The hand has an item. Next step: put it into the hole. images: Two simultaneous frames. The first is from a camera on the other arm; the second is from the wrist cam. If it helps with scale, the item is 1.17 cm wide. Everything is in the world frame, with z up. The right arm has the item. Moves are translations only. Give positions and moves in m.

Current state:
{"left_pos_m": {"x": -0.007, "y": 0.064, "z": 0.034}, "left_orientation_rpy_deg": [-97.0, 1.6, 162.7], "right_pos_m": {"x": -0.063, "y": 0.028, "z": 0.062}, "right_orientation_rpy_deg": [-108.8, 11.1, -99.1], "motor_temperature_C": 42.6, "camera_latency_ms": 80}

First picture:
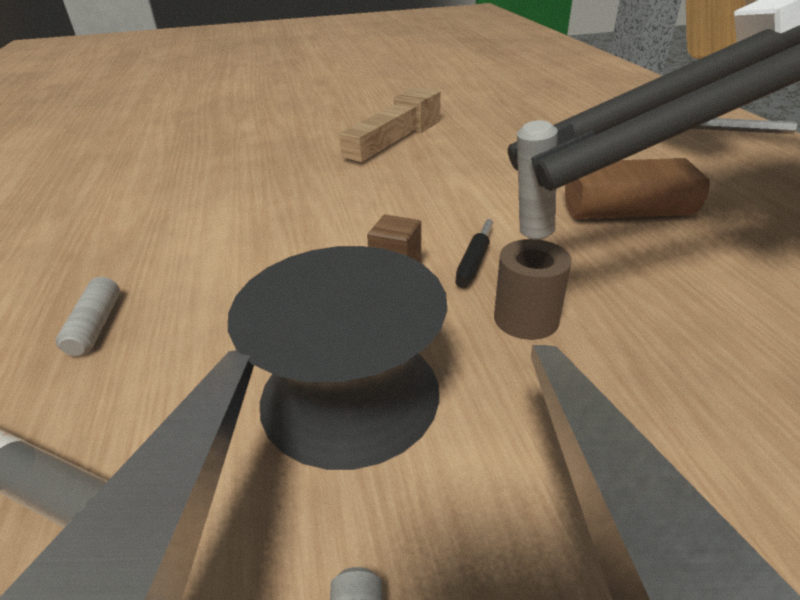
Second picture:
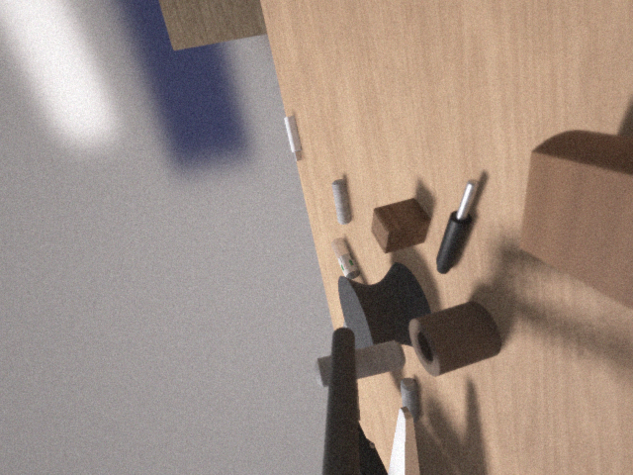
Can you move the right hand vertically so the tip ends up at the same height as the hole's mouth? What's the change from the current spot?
{"x": 0.000, "y": 0.000, "z": -0.009}
